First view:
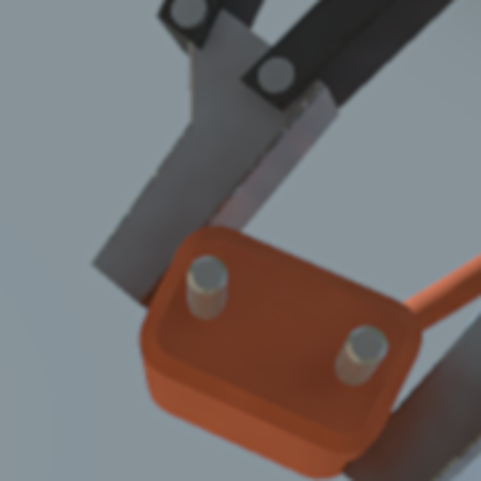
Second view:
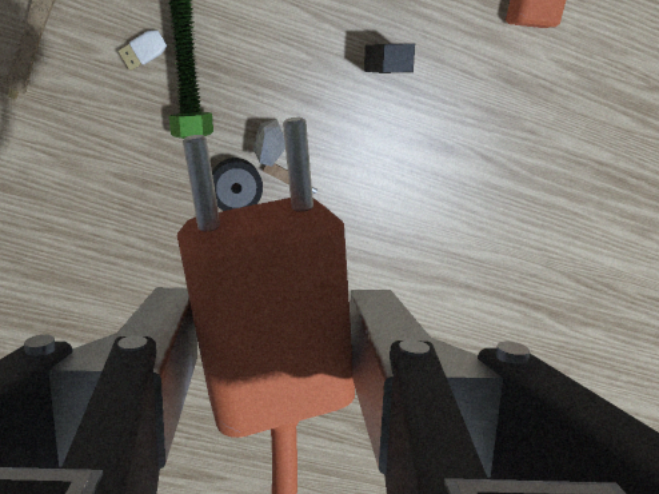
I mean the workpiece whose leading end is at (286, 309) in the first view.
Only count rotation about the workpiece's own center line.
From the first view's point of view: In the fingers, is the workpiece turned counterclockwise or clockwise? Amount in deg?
Counterclockwise, 16°
